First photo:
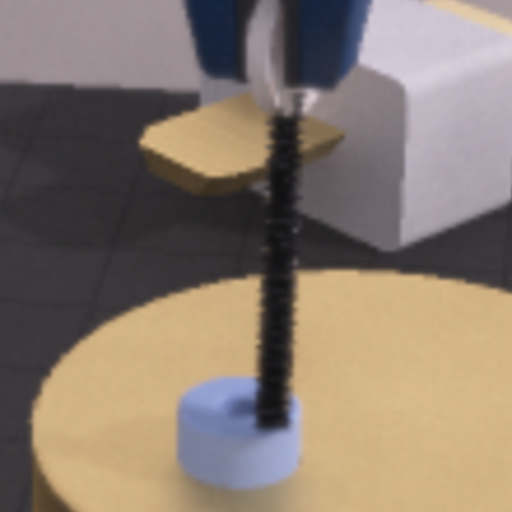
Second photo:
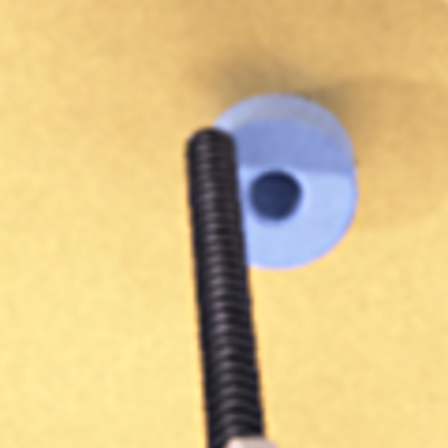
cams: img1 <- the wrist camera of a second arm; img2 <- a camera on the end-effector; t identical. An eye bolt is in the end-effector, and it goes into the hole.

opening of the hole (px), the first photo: (239, 404)
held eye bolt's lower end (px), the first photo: (272, 428)
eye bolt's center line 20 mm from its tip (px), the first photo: (281, 225)
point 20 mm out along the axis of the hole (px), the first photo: (244, 225)
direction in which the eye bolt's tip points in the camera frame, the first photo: [-0.02, 0.98, 0.18]
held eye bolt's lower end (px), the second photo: (209, 145)
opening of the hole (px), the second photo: (276, 197)
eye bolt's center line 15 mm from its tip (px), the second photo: (222, 286)
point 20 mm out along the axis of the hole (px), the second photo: (272, 312)
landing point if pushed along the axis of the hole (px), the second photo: (210, 142)
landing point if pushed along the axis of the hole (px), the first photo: (271, 434)
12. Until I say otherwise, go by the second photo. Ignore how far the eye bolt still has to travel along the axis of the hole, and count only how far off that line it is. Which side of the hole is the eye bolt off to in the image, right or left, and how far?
Left, 5.3 mm
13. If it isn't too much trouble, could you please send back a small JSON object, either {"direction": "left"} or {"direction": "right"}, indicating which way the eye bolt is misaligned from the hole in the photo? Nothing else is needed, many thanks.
{"direction": "left"}
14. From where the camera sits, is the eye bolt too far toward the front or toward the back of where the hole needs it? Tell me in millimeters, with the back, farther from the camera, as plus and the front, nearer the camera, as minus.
-4.0 mm
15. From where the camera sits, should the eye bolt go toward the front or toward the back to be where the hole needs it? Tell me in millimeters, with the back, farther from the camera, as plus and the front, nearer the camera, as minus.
+4.0 mm
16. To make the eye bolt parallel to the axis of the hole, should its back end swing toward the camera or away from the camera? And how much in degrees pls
toward, 19.0°
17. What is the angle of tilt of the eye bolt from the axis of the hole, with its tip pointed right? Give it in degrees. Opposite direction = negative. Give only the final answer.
-7.4
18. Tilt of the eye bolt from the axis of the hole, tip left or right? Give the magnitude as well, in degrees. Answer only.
left, 7.4°
